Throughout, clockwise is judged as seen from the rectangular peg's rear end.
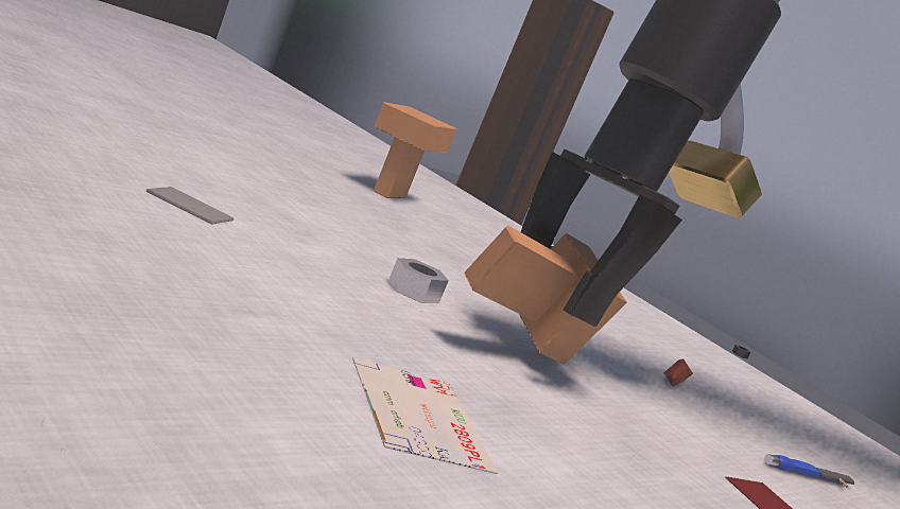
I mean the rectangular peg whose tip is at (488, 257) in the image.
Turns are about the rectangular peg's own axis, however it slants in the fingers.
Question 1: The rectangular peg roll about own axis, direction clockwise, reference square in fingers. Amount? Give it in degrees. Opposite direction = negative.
-17.8
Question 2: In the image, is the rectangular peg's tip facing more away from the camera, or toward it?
toward
